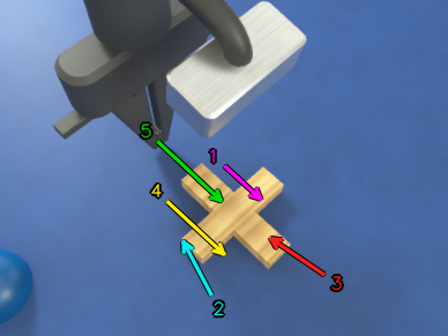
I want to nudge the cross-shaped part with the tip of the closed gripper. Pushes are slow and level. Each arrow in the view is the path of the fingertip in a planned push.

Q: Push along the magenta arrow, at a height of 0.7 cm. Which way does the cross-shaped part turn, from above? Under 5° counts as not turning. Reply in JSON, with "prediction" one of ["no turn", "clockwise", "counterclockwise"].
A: {"prediction": "clockwise"}
